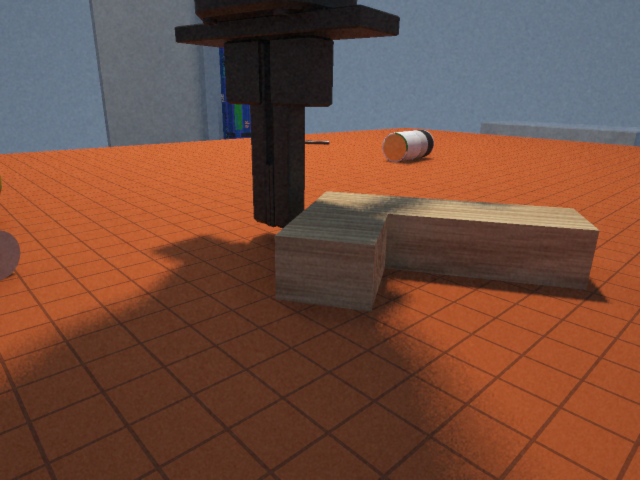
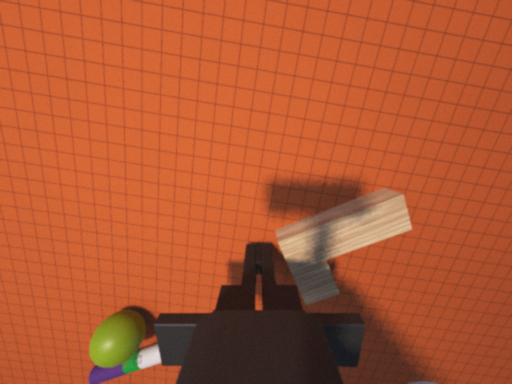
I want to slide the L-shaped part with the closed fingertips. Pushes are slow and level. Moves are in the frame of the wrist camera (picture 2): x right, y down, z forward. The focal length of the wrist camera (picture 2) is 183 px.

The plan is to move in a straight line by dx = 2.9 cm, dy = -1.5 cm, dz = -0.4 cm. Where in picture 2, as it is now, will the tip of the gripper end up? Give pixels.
(294, 231)

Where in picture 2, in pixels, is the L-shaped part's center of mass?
(330, 242)

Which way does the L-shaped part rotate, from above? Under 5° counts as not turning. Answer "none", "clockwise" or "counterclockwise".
clockwise
